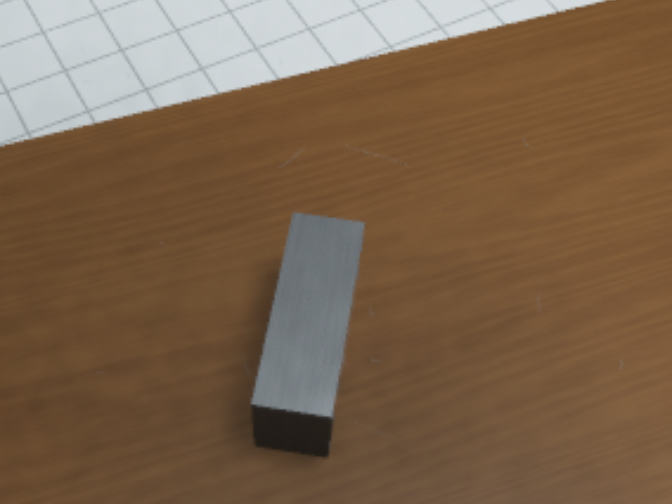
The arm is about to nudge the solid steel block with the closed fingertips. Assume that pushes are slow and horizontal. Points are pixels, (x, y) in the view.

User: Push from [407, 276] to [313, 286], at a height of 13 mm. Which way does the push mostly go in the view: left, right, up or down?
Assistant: left

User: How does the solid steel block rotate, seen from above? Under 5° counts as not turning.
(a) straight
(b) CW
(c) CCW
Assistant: c
